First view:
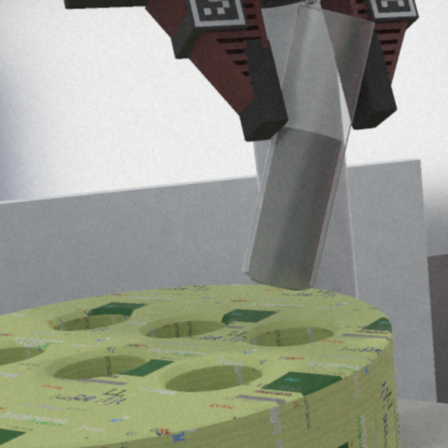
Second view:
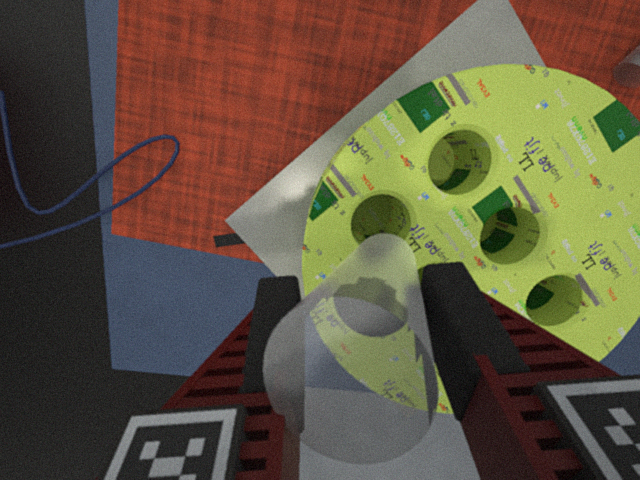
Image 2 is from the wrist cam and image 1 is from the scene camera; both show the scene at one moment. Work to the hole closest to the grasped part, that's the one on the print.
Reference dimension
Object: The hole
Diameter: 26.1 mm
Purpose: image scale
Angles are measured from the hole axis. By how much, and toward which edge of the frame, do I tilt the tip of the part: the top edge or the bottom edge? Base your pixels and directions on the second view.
8° toward the top edge
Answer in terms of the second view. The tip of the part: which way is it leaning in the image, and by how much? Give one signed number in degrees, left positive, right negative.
-16°
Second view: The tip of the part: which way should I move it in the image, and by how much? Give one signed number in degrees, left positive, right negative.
16°
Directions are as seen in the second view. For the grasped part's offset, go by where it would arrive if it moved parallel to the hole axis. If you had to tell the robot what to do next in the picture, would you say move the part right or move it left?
I'd say move it right.
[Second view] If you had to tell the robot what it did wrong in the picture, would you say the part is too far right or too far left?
I'd say it's too far left.
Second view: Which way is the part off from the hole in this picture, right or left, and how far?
Left, 1.1 mm
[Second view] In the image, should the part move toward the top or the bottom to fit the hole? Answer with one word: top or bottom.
top
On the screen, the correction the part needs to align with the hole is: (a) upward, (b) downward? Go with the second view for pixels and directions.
(a) upward
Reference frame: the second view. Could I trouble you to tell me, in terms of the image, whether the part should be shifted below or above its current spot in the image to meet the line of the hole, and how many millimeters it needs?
Above, 12.0 mm
